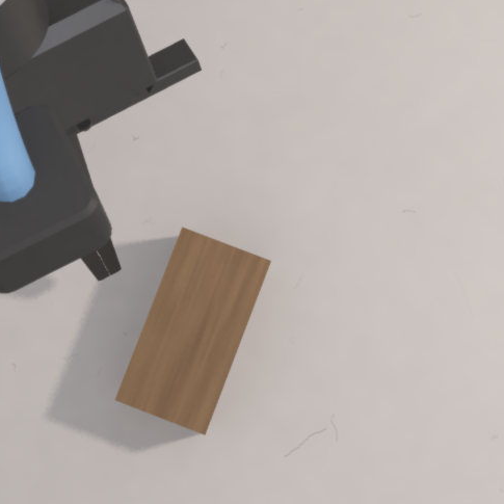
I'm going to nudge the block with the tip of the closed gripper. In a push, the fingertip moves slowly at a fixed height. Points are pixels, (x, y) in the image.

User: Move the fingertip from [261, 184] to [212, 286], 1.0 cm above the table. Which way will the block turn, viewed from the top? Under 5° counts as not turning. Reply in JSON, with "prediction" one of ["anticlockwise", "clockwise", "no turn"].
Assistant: {"prediction": "no turn"}
